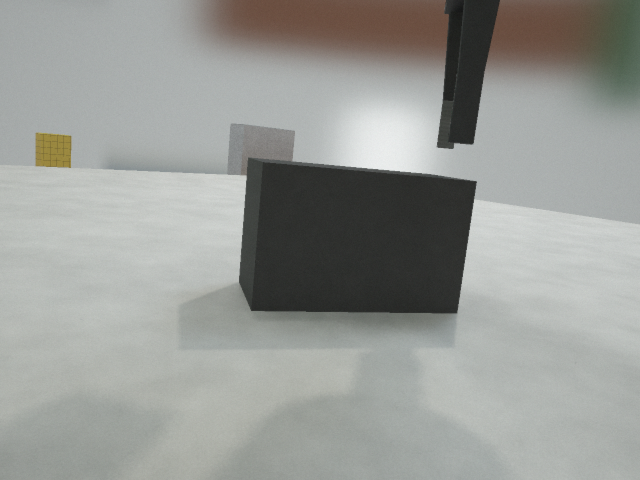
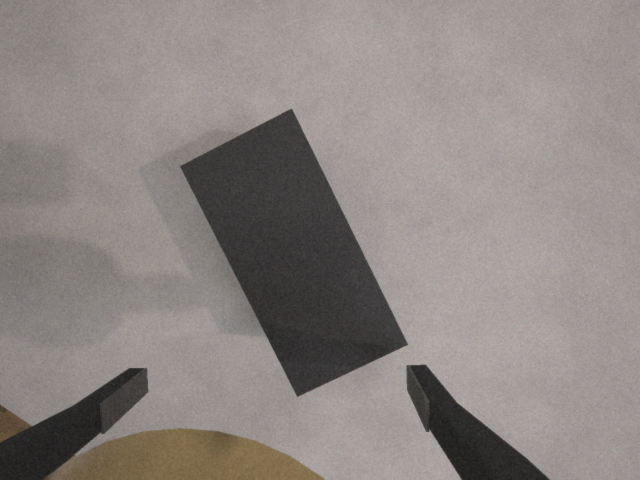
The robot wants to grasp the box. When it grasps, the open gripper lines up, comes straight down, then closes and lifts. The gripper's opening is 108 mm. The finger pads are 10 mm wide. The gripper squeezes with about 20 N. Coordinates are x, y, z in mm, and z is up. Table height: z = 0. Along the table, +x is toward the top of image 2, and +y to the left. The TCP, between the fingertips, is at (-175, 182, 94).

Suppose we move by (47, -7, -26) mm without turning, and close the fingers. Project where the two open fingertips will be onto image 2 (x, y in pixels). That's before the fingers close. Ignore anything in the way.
(187, 260) and (410, 256)

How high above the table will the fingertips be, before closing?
68 mm

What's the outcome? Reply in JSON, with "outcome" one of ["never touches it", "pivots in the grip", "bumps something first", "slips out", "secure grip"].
{"outcome": "secure grip"}

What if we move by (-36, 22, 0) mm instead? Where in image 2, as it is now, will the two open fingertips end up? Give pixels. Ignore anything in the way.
(99, 462) and (352, 461)

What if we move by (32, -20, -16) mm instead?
(207, 297) and (445, 293)

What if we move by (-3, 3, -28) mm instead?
(171, 359) and (387, 357)

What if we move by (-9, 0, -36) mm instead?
(183, 365) and (391, 363)

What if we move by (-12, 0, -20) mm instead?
(170, 385) and (396, 383)

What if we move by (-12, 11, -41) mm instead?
(166, 367) and (367, 365)
